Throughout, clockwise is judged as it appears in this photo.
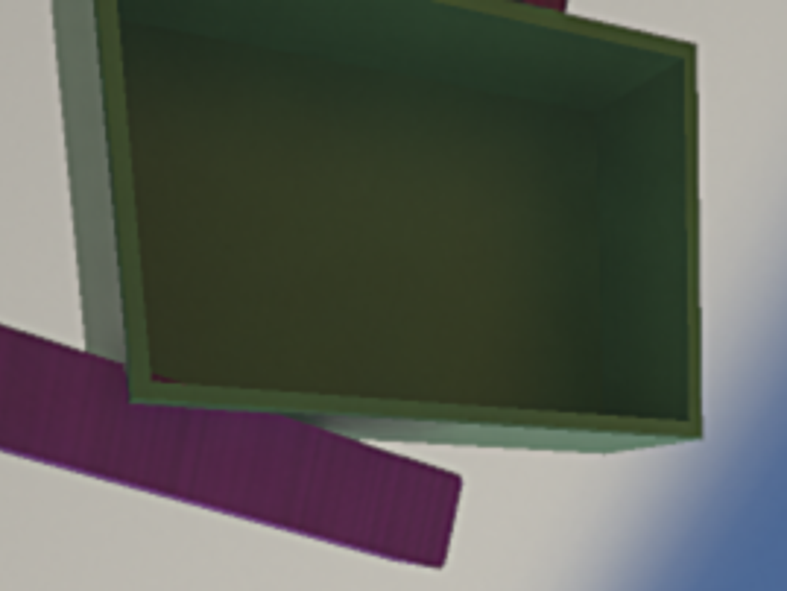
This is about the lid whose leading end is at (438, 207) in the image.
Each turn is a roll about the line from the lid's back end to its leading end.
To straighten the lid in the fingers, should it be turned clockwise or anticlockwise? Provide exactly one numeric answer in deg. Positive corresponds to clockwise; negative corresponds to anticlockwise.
15

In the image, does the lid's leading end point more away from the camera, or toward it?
Toward
